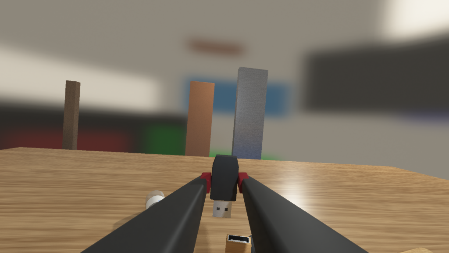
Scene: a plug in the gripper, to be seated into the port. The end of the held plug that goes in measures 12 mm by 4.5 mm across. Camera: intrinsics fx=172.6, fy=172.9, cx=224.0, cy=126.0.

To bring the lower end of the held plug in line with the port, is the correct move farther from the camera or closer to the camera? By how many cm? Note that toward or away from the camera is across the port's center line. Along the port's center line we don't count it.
Closer, 0.91 cm

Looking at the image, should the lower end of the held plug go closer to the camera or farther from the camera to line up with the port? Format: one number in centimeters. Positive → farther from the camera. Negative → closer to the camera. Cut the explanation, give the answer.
-0.91

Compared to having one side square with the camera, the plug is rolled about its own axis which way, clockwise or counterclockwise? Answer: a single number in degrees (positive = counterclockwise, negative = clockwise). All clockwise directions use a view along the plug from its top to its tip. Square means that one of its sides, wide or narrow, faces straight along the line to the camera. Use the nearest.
2

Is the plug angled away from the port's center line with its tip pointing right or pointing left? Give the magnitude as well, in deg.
0 deg

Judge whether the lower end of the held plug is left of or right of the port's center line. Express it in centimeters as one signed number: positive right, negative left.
-1.21
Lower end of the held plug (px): [221, 215]
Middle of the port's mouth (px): [238, 238]
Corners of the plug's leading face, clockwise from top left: [212, 213], [230, 214], [230, 218], [212, 216]
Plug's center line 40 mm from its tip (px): [226, 156]
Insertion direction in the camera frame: [-0.08, 1.00, 0.02]
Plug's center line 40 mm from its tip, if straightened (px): [226, 156]
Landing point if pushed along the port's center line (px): [220, 227]
